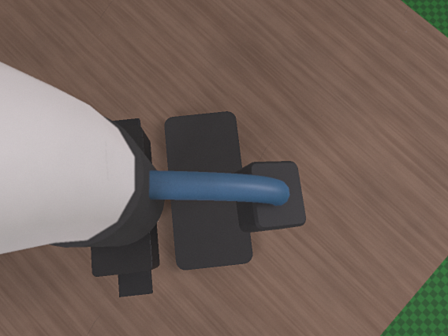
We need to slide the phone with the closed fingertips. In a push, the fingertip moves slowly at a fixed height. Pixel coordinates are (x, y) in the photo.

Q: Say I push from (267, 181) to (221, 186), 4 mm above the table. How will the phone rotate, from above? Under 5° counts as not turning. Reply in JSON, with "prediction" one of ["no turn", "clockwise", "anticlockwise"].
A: {"prediction": "no turn"}
